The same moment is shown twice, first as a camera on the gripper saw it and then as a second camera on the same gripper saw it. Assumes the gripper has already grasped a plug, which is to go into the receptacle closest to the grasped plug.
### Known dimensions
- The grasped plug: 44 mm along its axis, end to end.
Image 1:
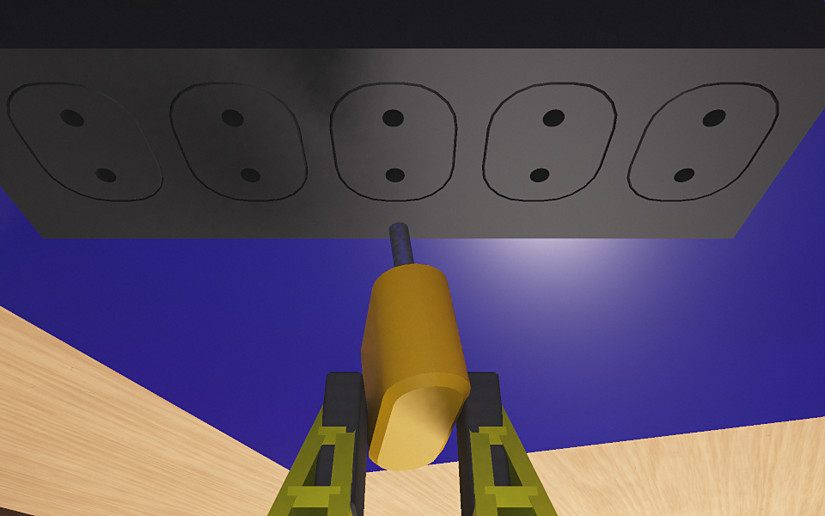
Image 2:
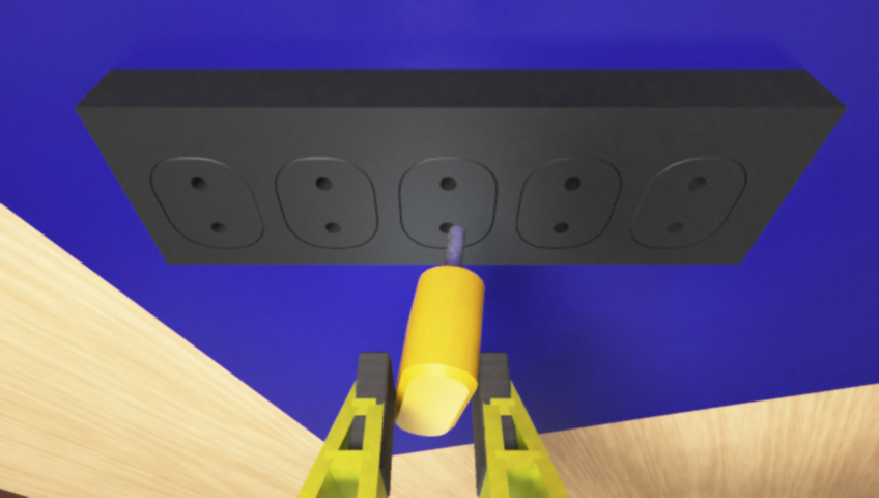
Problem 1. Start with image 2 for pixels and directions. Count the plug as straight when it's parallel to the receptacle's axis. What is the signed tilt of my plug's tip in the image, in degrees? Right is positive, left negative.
7.5°
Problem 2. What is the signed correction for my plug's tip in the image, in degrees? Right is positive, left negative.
-7.5°
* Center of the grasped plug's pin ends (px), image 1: [392, 256]
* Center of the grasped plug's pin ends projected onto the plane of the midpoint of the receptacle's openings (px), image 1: [394, 172]
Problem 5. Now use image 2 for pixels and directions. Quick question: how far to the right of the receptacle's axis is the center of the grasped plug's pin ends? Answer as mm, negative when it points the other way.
0.5
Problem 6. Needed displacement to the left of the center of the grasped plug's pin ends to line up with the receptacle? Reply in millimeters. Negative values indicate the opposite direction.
0.5
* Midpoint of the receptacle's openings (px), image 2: [447, 207]
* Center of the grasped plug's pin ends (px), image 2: [450, 252]
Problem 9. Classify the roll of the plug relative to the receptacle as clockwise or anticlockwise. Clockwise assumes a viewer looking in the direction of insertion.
Clockwise
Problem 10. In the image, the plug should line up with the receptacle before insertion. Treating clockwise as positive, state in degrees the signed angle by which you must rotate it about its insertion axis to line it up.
-9.9°
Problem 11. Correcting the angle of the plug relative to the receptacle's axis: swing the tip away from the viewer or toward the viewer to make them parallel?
Away
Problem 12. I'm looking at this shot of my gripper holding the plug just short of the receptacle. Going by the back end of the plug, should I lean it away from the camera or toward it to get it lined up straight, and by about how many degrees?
Toward the camera, 3.6°
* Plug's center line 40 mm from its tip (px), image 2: [432, 389]
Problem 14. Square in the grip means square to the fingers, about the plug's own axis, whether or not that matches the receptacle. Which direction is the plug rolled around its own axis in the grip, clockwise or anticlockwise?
Clockwise
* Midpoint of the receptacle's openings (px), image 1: [394, 148]
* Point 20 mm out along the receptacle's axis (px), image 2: [449, 251]
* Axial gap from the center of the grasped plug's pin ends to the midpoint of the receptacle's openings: 28.4 mm
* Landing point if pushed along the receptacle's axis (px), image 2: [448, 186]
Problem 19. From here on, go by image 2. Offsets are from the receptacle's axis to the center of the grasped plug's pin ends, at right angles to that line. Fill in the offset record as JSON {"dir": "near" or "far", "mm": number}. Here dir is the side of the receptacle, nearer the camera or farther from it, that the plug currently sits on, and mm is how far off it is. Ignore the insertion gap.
{"dir": "near", "mm": 8.5}
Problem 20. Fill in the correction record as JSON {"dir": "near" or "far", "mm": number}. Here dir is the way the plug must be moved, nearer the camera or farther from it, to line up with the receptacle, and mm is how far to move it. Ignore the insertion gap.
{"dir": "far", "mm": 8.5}
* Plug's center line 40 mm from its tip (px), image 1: [414, 411]
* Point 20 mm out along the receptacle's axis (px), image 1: [392, 205]
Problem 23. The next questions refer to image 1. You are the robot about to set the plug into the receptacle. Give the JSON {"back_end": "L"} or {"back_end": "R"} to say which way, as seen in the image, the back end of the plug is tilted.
{"back_end": "R"}
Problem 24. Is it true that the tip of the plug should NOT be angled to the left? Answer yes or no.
yes
